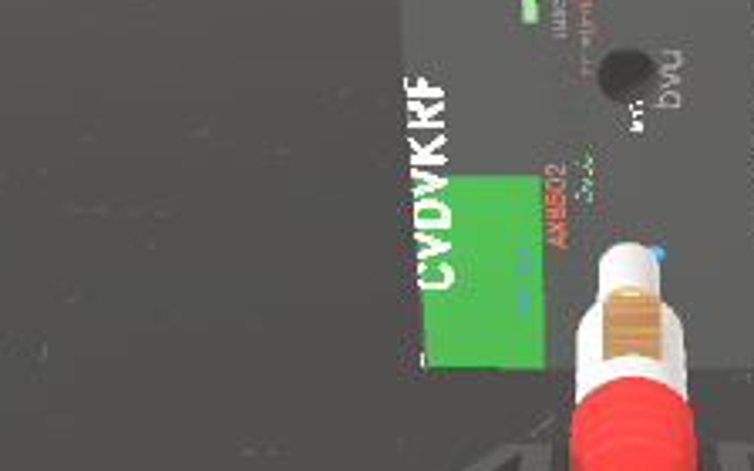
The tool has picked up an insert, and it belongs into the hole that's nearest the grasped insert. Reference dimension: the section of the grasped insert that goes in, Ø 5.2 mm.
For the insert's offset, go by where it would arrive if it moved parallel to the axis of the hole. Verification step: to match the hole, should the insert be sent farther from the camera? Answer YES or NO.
NO
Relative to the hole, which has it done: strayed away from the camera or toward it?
away
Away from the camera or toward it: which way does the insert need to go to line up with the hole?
toward
